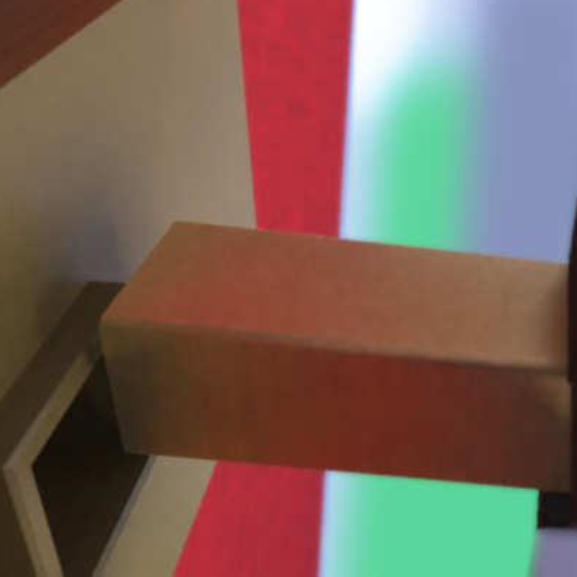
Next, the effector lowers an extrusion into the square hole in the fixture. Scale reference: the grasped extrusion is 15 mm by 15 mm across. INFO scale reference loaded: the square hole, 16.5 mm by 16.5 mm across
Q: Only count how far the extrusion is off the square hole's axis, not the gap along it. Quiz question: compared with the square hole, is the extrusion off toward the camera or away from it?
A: Away from it

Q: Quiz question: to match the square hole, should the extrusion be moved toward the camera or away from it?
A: Toward it

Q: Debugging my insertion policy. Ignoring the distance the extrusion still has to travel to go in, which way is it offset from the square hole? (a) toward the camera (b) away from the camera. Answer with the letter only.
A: b

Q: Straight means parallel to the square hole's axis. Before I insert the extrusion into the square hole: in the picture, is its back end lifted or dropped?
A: Dropped

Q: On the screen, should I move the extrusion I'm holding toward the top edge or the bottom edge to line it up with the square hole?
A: bottom

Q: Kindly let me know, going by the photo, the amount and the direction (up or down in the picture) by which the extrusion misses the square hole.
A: Up, 10 mm

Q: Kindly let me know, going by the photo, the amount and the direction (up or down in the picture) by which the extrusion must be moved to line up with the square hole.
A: Down, 10 mm

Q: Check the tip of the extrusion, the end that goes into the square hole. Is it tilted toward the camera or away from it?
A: Away from it

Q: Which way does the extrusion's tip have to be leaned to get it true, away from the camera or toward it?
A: Toward

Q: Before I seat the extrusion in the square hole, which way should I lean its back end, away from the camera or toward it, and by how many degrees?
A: Away from the camera, by 2 degrees.
